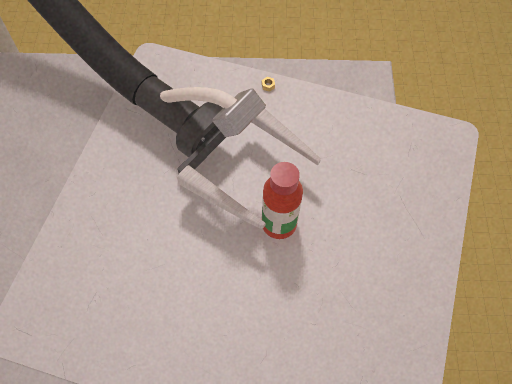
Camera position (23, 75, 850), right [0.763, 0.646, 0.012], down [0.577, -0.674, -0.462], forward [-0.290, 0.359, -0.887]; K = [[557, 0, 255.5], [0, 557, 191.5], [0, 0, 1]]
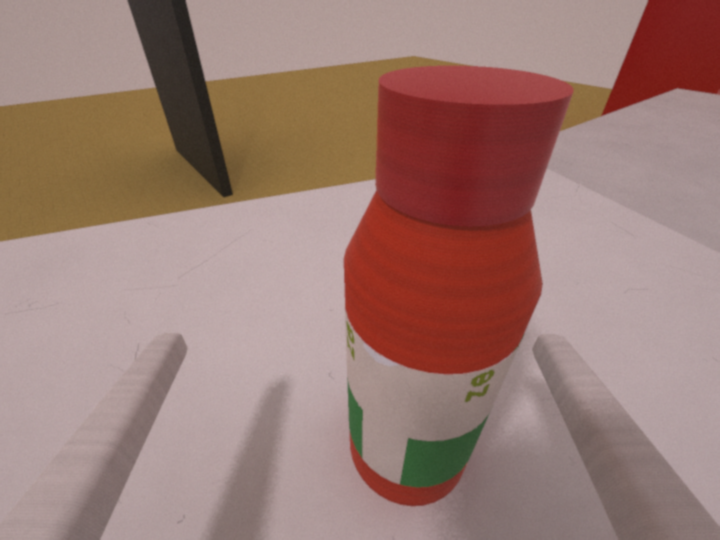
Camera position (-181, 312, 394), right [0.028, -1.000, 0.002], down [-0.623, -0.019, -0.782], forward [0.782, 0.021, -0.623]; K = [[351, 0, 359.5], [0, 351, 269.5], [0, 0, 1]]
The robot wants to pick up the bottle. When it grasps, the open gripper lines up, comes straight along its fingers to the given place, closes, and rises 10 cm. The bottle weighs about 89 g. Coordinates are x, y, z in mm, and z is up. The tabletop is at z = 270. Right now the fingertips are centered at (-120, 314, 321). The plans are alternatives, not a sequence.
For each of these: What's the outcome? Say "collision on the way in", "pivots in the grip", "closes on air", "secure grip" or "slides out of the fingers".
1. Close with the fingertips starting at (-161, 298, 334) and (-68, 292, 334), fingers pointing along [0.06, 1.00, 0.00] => secure grip
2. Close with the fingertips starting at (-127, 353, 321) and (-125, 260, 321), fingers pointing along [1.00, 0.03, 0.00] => secure grip
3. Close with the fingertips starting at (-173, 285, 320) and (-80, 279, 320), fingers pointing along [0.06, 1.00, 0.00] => slides out of the fingers
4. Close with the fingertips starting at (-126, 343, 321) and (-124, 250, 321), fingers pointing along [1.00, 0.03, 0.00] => secure grip
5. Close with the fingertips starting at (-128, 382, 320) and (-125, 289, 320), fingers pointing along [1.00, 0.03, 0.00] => collision on the way in
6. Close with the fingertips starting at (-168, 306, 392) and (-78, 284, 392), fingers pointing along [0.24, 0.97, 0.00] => closes on air
